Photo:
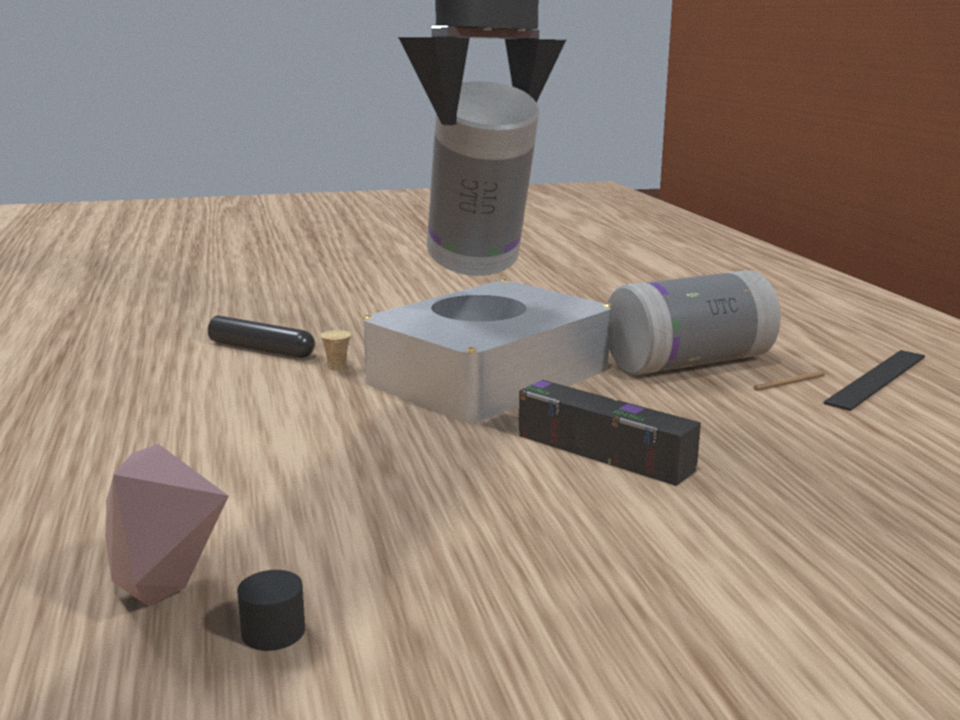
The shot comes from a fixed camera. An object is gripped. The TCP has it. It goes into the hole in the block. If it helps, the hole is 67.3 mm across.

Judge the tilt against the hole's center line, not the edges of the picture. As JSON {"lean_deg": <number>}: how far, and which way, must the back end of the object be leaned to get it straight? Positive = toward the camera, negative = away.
{"lean_deg": -21}

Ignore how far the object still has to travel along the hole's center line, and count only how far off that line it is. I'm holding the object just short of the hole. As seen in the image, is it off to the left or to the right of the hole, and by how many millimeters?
To the left, 4.6 mm

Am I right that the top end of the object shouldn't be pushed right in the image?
Yes
